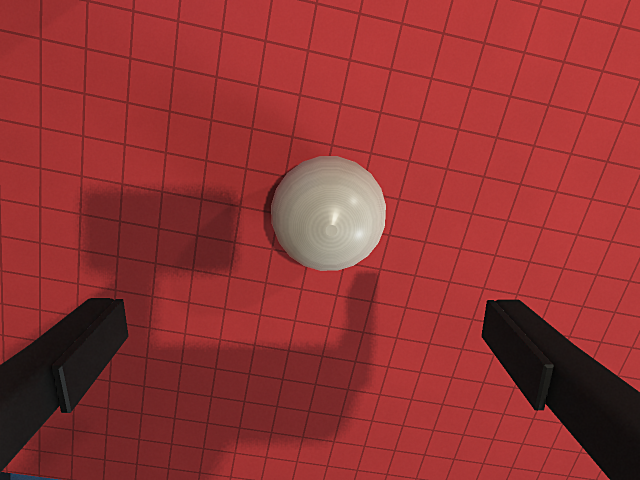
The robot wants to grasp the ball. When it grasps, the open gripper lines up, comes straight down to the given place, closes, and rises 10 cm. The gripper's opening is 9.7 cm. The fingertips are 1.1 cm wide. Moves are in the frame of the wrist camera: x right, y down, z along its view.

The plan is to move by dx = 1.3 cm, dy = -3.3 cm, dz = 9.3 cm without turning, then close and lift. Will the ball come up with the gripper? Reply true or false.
true

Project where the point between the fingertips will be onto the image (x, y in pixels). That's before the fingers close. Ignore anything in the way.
[339, 216]

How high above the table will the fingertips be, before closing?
3.6 cm

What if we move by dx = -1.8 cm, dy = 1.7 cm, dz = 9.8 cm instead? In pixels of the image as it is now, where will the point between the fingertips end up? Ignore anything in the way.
[276, 315]

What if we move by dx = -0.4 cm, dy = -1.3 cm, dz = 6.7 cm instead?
[301, 258]

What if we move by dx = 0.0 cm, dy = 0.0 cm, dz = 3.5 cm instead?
[310, 299]

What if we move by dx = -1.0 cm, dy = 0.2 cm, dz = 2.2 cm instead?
[279, 312]

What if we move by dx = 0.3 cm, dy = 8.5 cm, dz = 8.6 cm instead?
[318, 463]

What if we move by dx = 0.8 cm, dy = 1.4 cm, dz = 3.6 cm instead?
[331, 339]

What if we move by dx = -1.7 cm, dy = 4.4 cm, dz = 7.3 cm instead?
[274, 386]

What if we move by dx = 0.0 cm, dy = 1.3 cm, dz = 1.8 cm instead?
[308, 347]
